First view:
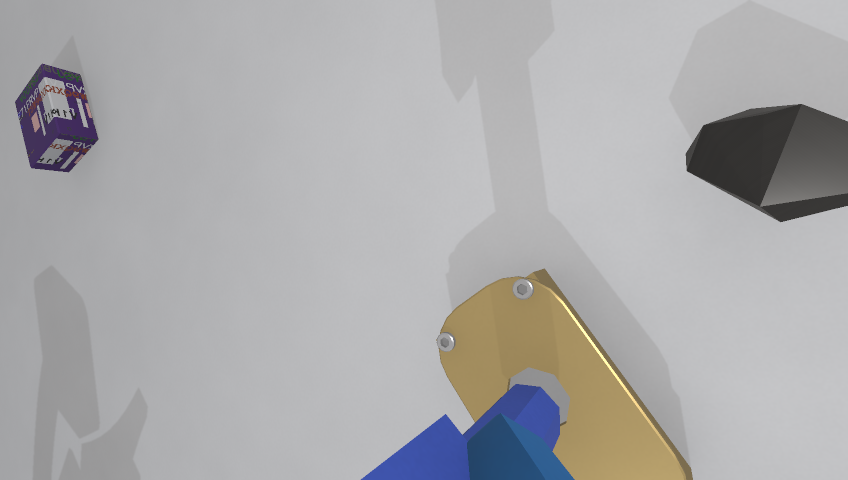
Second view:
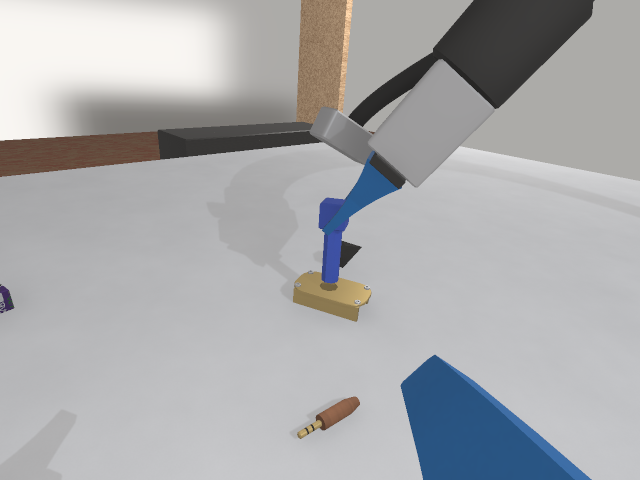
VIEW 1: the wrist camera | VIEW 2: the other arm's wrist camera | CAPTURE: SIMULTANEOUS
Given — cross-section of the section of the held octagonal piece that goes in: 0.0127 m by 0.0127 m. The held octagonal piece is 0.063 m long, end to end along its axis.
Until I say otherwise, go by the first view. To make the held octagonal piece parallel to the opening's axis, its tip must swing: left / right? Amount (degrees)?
2 degrees right

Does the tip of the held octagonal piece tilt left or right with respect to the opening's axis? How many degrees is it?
2 degrees left

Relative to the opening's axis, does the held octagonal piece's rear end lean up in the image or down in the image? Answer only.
up

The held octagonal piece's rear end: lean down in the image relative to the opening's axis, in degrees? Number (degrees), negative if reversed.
-4

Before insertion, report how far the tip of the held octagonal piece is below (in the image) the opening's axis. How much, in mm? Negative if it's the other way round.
1.0
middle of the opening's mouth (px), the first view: [536, 400]
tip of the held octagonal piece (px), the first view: [528, 416]
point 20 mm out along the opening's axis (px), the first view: [511, 438]
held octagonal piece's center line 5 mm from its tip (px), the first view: [523, 423]
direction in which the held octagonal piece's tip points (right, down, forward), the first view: [0.44, 0.06, 0.90]
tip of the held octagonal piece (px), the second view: [329, 279]
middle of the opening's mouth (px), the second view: [328, 286]
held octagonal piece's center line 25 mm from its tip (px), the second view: [332, 249]
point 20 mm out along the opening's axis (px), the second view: [330, 263]
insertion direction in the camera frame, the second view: [-0.06, 0.91, 0.41]
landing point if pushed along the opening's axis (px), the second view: [329, 286]
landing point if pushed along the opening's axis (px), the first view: [535, 404]

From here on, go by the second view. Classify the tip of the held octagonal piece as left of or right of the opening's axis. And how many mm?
0.4 mm right
